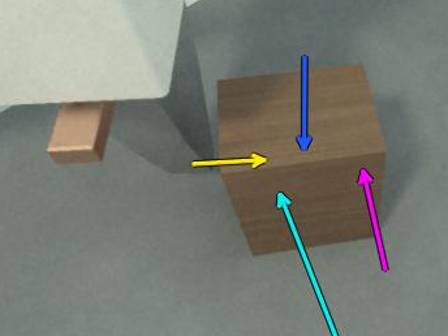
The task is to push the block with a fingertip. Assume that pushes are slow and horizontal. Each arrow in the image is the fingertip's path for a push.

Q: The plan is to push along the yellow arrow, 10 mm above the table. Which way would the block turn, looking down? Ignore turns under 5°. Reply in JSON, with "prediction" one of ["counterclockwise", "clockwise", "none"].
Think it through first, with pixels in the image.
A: The push goes from [193, 163] to [263, 159].
In the image, it goes mostly right.
The center of mass is at [304, 166]. Projected to the push's height, it's at [308, 193].
The push's line passes above the center of mass.
Pushing right, above the center of mass, turns it clockwise.
Answer: {"prediction": "clockwise"}
